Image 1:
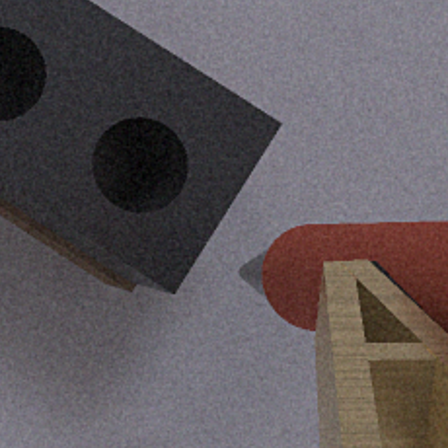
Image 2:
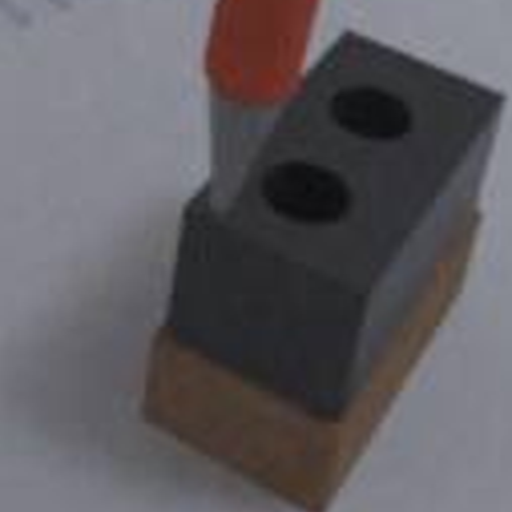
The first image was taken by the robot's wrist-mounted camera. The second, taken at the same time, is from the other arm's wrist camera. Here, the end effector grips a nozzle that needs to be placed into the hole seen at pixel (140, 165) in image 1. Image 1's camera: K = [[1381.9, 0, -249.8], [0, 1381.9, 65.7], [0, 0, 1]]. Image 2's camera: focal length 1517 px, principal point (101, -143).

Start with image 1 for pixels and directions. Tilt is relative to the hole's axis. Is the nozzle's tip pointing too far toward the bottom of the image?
Yes

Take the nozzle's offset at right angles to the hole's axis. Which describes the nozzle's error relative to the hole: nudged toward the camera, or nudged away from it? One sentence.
It's nudged away from the camera.

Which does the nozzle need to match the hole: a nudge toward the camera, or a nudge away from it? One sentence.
It needs a nudge toward the camera.

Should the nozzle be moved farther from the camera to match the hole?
No

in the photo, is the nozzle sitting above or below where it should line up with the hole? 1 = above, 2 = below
2

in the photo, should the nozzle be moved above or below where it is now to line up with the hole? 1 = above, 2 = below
1

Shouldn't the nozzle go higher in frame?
Yes
